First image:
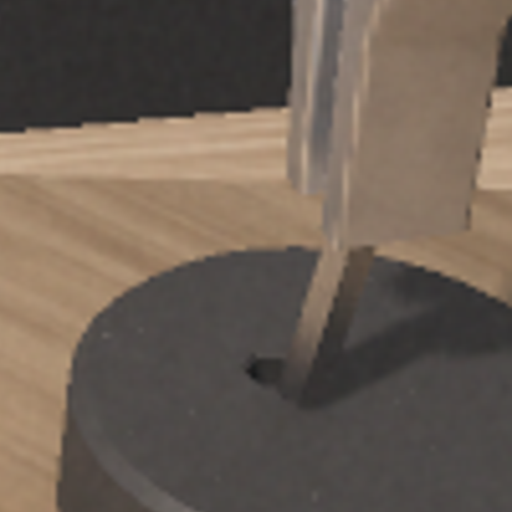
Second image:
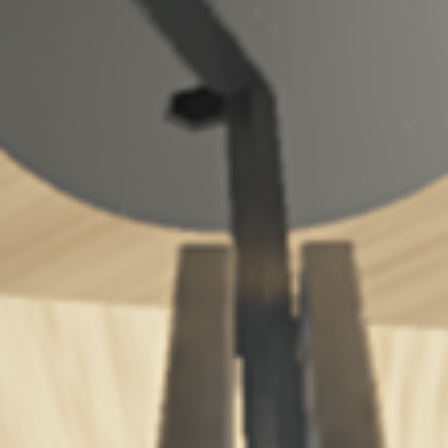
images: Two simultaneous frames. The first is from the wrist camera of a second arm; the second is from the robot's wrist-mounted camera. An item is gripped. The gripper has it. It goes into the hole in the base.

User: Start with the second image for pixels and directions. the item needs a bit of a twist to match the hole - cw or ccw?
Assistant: cw
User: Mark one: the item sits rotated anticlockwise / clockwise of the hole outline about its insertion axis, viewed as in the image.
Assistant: anticlockwise
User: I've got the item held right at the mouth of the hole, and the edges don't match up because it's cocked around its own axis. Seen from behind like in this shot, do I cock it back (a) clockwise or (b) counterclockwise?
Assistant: a
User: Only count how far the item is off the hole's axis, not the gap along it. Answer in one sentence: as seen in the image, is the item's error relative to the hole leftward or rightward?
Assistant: Its error is rightward.
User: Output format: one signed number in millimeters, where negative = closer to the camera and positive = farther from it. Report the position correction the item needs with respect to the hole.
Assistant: 1
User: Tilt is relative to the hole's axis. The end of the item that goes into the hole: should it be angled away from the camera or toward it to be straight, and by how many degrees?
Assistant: Toward the camera, 6.9°
